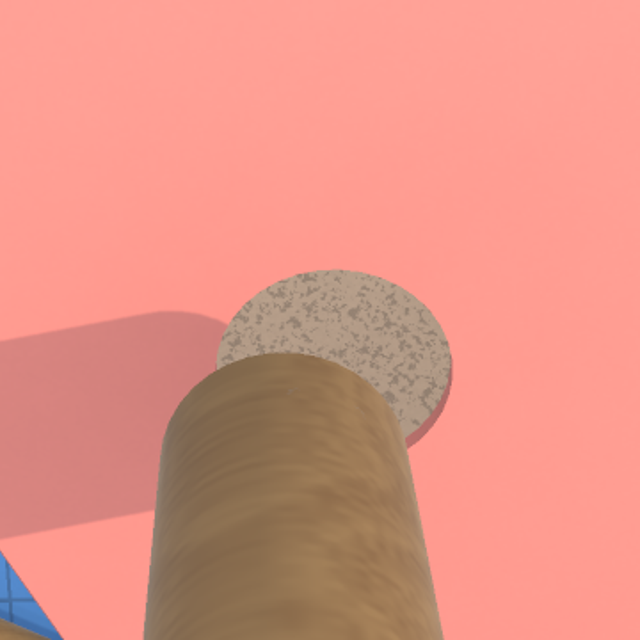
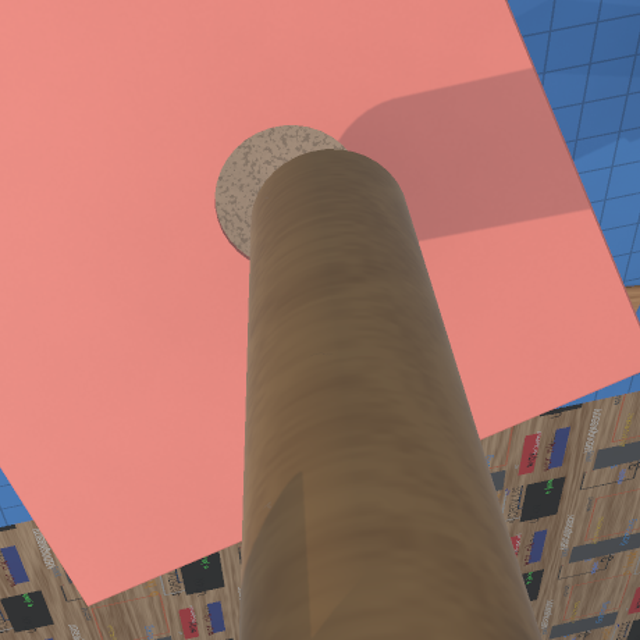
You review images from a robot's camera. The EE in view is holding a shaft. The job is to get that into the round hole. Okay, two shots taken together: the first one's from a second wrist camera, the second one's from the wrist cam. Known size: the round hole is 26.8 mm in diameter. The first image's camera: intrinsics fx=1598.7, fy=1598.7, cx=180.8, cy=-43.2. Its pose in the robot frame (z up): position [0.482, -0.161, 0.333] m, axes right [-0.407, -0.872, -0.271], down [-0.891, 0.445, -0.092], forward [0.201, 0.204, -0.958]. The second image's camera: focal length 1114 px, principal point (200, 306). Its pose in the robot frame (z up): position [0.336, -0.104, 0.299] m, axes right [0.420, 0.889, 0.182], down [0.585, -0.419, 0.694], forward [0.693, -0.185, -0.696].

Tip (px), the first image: (283, 466)
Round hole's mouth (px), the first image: (333, 372)
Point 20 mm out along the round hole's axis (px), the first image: (342, 487)
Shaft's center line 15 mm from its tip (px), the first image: (288, 550)
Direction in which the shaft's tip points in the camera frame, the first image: [0.04, -0.22, 0.97]
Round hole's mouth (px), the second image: (289, 199)
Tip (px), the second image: (329, 224)
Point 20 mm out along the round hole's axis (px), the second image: (294, 230)
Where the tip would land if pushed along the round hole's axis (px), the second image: (322, 199)
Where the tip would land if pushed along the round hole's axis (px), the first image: (281, 373)

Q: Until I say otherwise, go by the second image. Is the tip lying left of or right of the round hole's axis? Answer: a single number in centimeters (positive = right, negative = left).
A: 0.59

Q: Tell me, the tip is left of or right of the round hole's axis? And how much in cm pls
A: 0.59 cm right

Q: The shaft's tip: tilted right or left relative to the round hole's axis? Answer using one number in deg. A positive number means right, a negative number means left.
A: 1

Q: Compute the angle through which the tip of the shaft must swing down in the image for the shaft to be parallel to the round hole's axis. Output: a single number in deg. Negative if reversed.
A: 7

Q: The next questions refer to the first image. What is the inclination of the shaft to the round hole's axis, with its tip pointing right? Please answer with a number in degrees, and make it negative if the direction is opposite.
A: -1

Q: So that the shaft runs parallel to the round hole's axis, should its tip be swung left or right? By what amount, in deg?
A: 1 degree right
